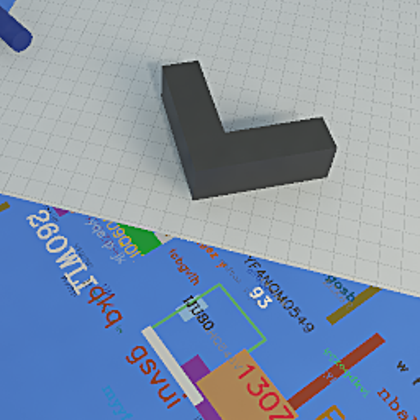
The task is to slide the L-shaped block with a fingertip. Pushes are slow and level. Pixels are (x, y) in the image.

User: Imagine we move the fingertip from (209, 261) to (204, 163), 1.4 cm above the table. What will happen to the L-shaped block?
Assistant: It slides, and turns clockwise by about 20° (seen from above).
